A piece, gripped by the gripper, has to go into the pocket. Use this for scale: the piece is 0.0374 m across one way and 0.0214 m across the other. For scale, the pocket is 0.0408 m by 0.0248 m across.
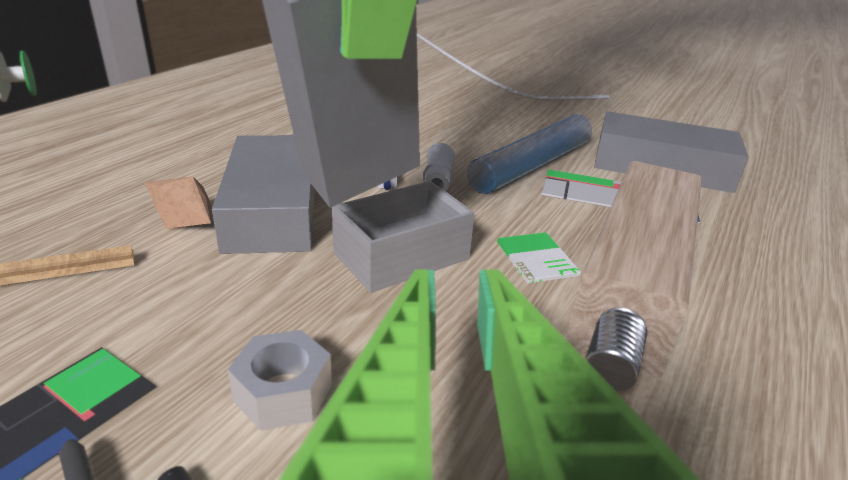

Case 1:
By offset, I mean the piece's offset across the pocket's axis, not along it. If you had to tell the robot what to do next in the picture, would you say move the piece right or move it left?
I'd say move it right.
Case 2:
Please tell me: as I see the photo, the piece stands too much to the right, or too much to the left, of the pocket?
Too much to the left
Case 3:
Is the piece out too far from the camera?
No
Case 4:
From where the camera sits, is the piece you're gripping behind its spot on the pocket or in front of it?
In front
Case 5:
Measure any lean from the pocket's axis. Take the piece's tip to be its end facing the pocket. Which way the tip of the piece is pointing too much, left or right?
It points too much to the right.
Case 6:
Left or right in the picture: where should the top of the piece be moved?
Right
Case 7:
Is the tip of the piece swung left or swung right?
It's swung right.
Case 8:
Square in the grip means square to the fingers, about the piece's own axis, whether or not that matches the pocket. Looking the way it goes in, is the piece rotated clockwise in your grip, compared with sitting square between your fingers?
No
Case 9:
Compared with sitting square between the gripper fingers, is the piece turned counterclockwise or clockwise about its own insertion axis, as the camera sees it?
Counterclockwise
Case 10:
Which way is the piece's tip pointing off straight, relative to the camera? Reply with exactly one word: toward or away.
away
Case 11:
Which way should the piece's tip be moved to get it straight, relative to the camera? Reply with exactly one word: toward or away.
toward
